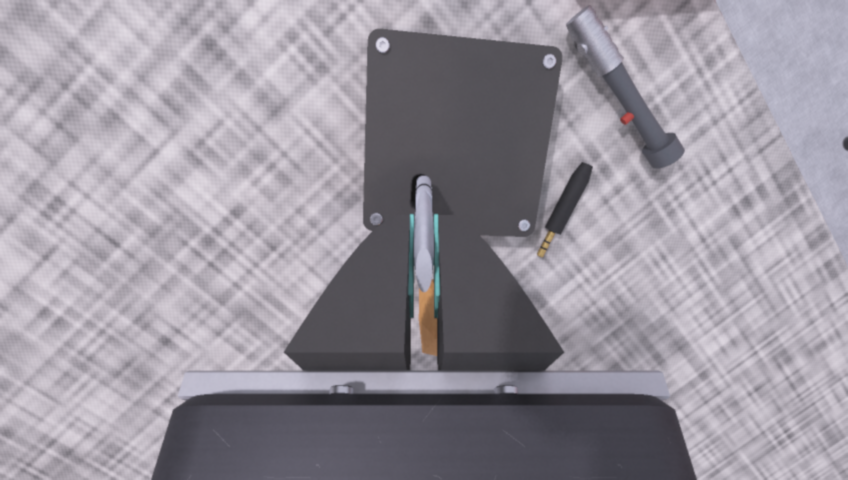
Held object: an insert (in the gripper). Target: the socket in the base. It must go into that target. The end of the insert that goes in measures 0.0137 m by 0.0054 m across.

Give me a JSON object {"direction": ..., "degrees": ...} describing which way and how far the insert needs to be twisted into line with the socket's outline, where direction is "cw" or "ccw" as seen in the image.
{"direction": "cw", "degrees": 5}

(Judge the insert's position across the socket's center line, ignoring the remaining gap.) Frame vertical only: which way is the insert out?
Toward the top

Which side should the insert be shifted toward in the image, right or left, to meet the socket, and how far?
Left, 1.1 mm

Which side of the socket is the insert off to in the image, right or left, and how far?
Right, 1.1 mm

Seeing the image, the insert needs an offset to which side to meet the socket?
The left

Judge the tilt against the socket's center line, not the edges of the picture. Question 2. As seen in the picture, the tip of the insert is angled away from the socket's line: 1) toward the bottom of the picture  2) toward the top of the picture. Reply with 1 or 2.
2

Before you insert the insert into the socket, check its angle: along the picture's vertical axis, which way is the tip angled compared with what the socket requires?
Up

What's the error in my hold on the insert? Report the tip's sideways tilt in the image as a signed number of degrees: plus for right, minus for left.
6°

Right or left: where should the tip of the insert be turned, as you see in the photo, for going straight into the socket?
left
